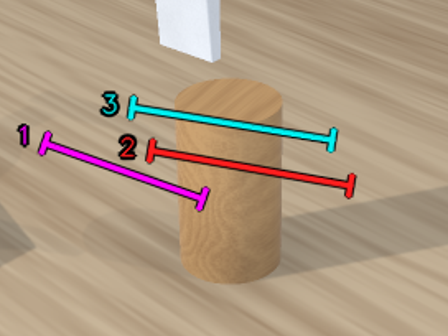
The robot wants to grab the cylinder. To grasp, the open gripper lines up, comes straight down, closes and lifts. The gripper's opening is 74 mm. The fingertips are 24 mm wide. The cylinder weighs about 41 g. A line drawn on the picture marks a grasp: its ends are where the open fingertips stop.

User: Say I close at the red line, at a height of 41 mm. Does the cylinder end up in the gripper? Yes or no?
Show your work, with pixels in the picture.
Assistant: Open fingertips: (151, 150) and (350, 185)
Way in: clear.
The fingers overlap it by 23 mm from their tips.
Width at the pads: 36 mm
Once gripped, the pads press on it head-on.
Weight: about 41 g
Center of mass: (229, 181), 3 mm horizontally from the middle of where it's gripped
The pads can hold that.
Answer: Yes
